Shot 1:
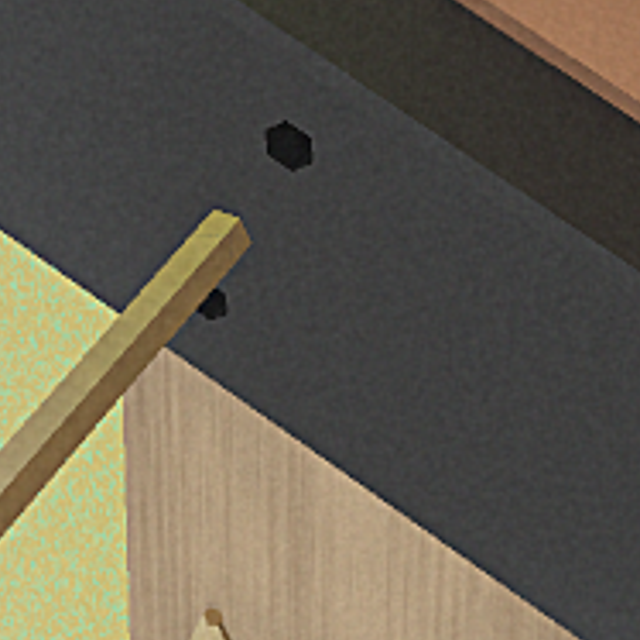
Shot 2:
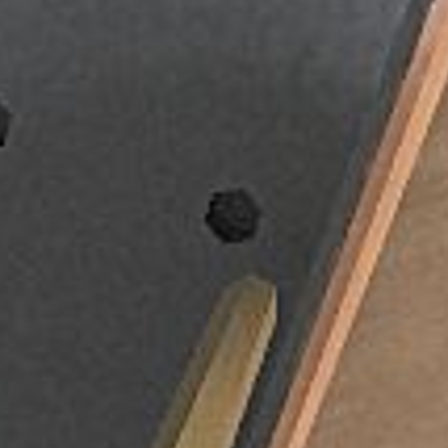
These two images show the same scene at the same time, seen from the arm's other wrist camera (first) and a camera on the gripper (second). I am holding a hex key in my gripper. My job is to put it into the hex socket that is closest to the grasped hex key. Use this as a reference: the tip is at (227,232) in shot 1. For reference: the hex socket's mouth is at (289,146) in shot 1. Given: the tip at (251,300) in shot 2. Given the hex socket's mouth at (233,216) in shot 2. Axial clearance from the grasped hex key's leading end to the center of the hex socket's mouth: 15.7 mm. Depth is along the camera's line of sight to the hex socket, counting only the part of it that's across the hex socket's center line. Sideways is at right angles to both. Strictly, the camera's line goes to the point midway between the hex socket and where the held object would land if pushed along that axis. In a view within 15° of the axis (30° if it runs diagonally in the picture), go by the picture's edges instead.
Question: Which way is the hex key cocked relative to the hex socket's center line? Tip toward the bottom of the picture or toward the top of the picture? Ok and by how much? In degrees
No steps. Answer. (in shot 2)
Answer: 1 degree up
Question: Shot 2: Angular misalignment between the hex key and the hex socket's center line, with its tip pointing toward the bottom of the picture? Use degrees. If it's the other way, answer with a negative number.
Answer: -1
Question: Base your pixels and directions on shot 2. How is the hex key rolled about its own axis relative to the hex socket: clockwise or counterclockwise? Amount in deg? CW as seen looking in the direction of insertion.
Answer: 21 degrees counterclockwise
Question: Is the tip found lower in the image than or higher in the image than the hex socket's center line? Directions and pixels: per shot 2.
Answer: Lower
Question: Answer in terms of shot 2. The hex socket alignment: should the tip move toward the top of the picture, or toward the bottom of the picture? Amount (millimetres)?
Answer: 3.0 mm up
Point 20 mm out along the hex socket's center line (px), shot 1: (162,294)
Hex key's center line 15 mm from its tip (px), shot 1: (125,350)
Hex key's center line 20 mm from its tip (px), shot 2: (218,381)
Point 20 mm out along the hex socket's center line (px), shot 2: (184,271)
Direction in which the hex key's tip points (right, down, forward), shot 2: [0.00, -0.26, 0.97]
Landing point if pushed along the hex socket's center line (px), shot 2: (283,254)
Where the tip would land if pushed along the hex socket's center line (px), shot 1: (326,116)
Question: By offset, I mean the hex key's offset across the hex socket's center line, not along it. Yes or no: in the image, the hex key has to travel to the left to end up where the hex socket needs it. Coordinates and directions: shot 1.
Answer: Yes
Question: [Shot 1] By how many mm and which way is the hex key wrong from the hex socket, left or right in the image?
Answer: 0.7 mm right
